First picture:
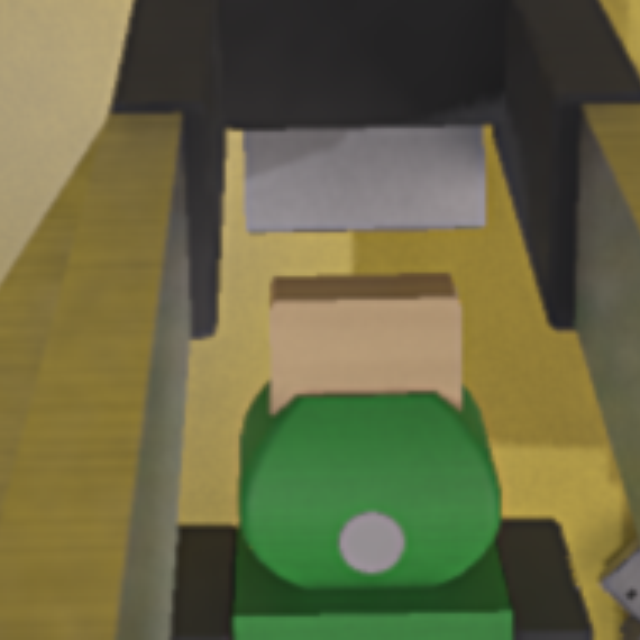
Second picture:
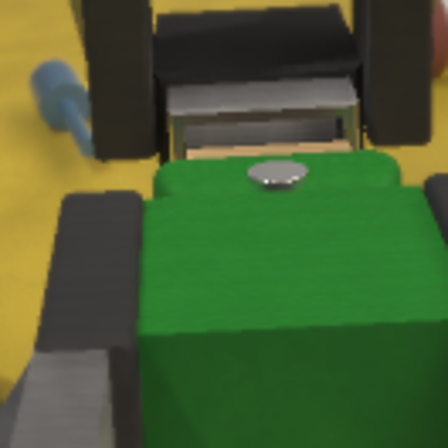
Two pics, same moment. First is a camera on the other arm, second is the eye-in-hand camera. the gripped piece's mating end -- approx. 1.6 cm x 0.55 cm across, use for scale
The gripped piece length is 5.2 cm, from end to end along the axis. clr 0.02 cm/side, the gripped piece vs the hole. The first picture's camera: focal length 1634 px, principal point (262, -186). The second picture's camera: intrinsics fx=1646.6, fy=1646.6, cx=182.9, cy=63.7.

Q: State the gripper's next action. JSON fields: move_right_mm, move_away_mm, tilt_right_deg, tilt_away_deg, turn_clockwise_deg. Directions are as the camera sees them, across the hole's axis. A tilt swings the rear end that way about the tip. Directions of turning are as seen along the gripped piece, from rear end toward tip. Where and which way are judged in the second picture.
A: {"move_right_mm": 0.0, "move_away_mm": 0.0, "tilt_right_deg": 0, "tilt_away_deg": 0, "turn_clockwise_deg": 0}
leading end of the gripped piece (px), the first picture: (363, 287)
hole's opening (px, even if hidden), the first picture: (362, 212)
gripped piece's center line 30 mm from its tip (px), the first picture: (368, 613)
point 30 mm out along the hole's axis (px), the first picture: (367, 543)
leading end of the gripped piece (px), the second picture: (268, 170)
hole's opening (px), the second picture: (264, 148)
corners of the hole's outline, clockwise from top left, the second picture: (184, 125), (343, 117), (344, 171), (187, 179)
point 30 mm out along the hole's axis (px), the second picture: (283, 260)
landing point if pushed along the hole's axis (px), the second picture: (264, 148)
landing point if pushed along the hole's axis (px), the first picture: (362, 212)
